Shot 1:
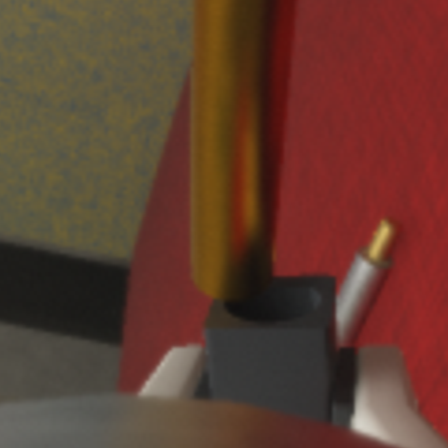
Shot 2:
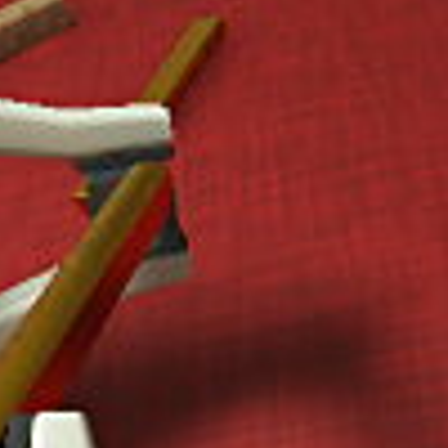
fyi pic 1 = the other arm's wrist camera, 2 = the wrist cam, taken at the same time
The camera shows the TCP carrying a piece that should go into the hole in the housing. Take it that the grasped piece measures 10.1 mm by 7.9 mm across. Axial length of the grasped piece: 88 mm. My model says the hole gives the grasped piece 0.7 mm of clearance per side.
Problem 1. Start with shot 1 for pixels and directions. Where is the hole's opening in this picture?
(272, 300)

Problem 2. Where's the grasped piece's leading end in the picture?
(232, 274)

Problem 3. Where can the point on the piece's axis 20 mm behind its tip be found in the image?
(237, 140)

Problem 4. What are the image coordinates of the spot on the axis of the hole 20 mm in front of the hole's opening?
(263, 136)

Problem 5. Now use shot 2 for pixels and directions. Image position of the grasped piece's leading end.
(153, 189)

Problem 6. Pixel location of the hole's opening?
(134, 219)

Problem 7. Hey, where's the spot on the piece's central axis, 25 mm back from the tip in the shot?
(111, 253)

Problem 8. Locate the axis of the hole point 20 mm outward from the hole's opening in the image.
(140, 250)

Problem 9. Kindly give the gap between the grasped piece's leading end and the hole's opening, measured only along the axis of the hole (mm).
1.8 mm

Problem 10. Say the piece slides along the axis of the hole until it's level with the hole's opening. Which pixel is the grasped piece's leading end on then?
(152, 187)

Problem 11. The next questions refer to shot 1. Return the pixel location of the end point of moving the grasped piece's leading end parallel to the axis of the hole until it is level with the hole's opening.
(233, 287)

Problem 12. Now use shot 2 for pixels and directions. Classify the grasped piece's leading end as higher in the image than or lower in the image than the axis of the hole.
Higher

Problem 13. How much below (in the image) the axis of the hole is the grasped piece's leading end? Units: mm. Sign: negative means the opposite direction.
-5.7

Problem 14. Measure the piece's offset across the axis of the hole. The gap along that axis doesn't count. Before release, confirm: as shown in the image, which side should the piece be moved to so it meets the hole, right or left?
Left

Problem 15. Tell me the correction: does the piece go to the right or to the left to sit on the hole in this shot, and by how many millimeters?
To the left, 2.9 millimeters

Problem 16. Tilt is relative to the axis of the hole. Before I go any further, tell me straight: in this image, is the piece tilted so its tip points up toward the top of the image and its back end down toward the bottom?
Yes

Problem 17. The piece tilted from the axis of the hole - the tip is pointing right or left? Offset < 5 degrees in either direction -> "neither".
Right

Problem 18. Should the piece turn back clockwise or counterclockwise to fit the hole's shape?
counterclockwise

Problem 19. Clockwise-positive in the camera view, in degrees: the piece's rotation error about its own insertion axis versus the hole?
11°
